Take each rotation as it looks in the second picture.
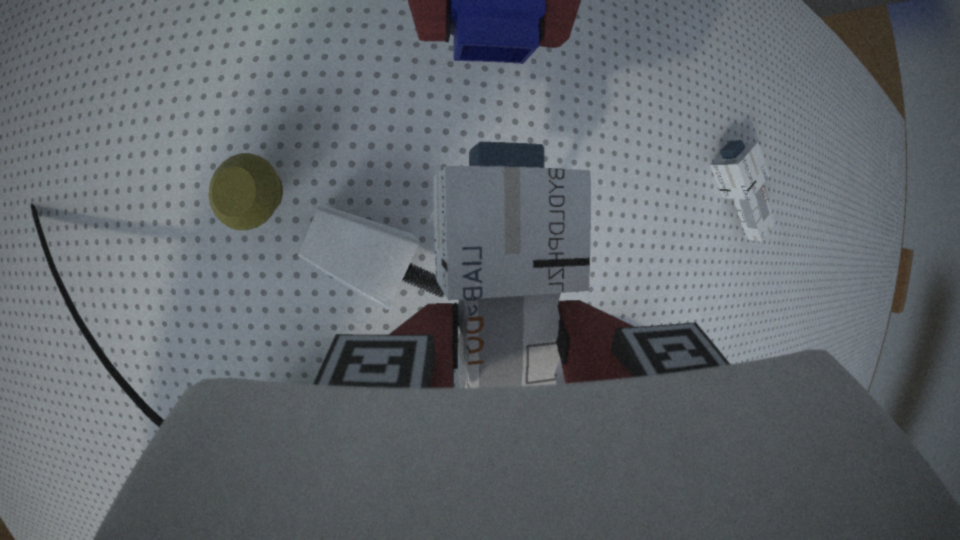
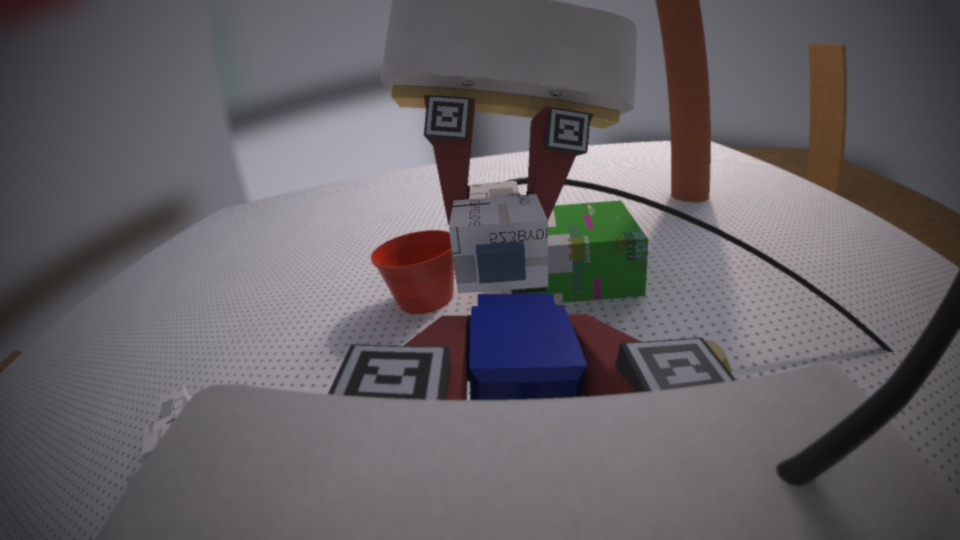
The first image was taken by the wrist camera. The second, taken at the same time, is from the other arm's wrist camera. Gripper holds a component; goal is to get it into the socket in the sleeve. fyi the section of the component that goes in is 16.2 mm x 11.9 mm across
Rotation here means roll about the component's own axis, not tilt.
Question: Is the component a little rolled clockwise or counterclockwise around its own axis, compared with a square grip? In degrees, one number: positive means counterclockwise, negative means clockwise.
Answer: 10
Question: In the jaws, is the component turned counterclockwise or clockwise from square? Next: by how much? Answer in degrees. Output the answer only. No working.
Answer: 10° counterclockwise
